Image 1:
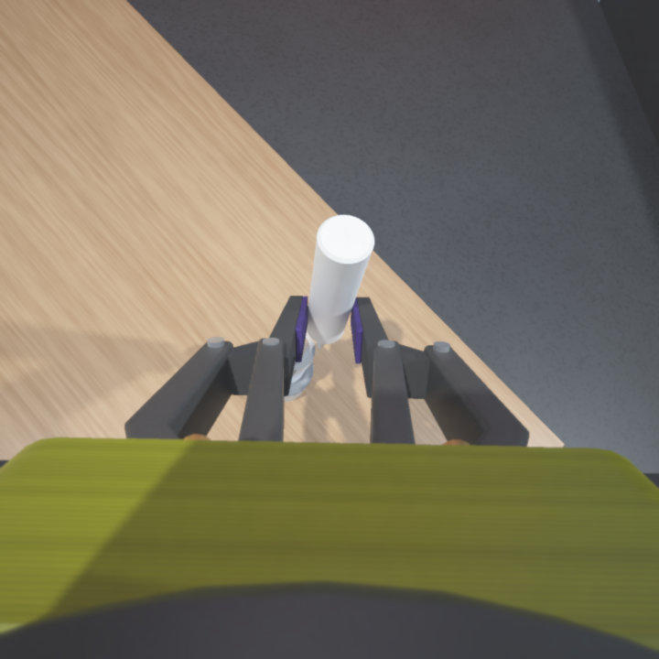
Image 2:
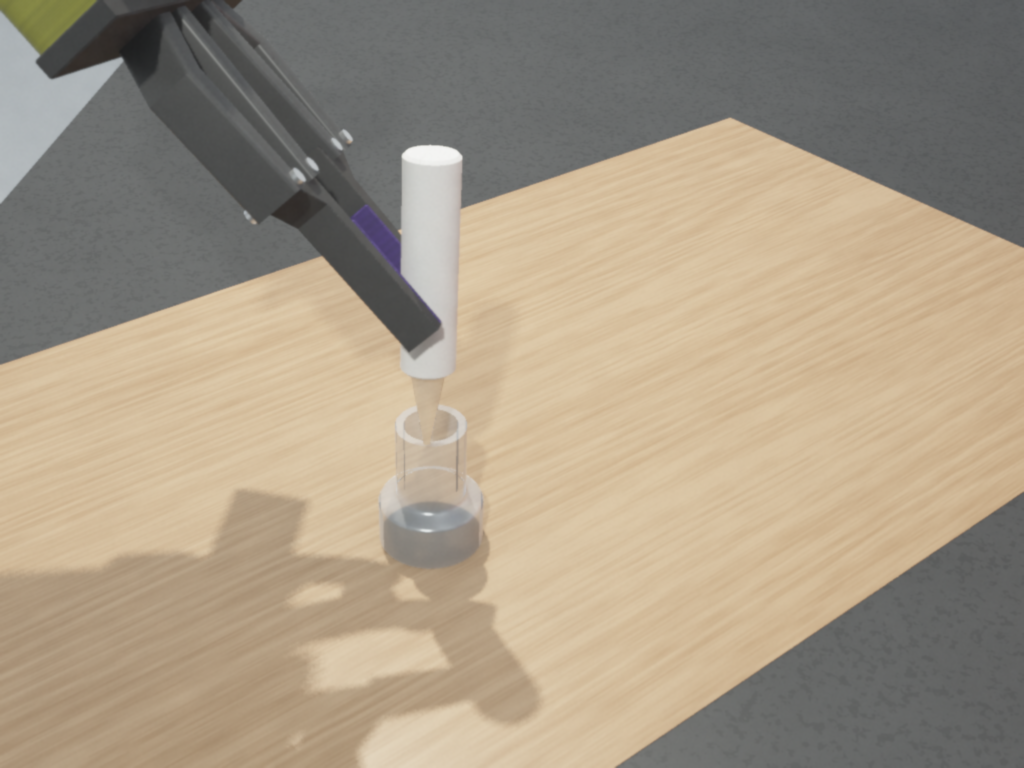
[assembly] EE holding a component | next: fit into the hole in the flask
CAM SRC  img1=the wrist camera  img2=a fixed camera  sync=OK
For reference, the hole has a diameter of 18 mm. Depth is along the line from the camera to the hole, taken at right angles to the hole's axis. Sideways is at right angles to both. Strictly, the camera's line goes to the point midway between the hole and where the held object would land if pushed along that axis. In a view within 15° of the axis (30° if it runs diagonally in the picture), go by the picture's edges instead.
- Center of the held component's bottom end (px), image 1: [320, 346]
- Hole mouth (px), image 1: [292, 347]
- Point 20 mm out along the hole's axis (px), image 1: [299, 332]
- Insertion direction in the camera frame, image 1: [-0.25, 0.37, 0.89]
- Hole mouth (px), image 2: [431, 424]
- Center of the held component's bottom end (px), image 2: [426, 443]
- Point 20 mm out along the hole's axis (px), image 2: [430, 373]
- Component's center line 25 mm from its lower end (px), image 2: [428, 371]
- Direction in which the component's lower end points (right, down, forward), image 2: [-0.04, 0.90, 0.44]
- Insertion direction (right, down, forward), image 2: [-0.03, 0.83, 0.56]
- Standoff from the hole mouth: 2.7 mm
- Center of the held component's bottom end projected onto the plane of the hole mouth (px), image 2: [426, 450]
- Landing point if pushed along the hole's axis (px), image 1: [319, 348]
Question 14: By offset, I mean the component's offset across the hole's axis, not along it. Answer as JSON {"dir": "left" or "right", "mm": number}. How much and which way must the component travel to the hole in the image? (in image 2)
{"dir": "right", "mm": 1.4}
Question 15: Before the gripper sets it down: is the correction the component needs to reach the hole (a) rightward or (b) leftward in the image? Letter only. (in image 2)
a
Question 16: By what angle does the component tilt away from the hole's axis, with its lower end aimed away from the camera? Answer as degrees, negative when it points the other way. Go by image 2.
-8
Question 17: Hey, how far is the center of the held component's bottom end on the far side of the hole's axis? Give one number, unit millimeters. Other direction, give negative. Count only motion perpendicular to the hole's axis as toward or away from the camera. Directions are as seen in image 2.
-13.6
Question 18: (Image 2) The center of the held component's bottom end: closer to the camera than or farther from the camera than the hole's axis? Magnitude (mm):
13.6 mm closer
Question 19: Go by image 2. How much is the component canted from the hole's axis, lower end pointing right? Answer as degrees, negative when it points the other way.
-1
